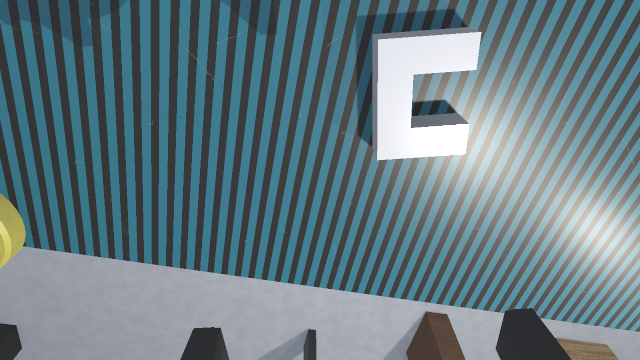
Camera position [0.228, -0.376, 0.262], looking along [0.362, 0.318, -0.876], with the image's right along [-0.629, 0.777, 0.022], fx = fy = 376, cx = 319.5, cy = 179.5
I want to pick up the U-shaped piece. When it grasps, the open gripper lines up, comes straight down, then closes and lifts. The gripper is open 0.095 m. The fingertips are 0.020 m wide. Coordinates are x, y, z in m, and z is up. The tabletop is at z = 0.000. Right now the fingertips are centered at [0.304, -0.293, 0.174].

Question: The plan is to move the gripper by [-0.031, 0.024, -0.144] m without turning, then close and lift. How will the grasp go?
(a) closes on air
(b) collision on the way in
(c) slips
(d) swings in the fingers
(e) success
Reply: a

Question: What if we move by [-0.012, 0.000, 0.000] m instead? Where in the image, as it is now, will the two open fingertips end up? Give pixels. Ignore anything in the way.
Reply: [244, 327] and [527, 310]

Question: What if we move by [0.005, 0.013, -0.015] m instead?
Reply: [255, 333] and [493, 319]

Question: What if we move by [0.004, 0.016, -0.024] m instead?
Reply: [263, 317] and [489, 303]
